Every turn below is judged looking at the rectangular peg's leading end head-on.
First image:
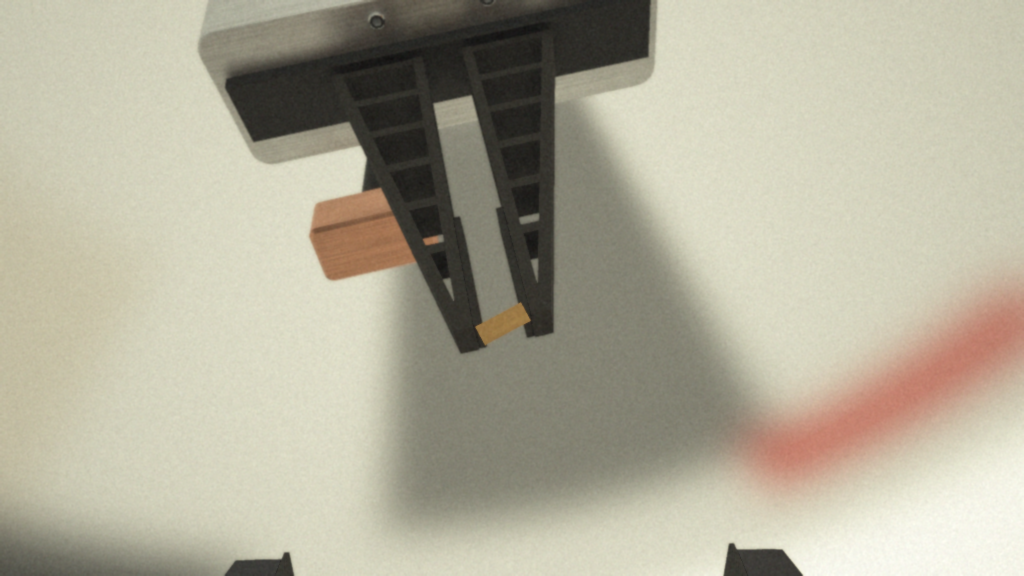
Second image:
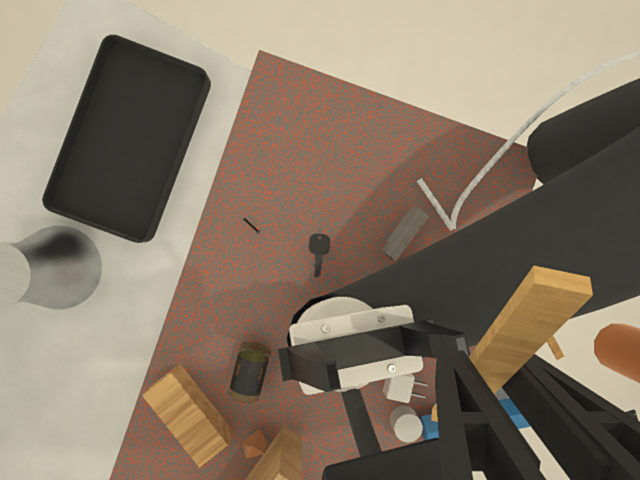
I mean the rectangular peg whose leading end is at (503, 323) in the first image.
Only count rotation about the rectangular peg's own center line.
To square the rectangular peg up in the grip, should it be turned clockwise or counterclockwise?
Clockwise
